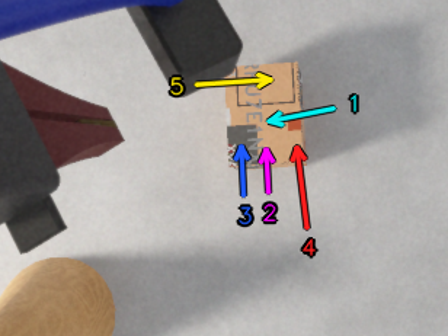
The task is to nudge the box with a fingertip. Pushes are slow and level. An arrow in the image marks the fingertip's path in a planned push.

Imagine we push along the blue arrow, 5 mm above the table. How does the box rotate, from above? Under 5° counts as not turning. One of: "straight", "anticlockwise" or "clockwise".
clockwise

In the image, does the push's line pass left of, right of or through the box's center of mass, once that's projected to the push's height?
Left of it

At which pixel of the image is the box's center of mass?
[266, 117]

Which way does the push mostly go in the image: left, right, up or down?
up

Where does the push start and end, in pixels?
From [243, 195] to [241, 147]
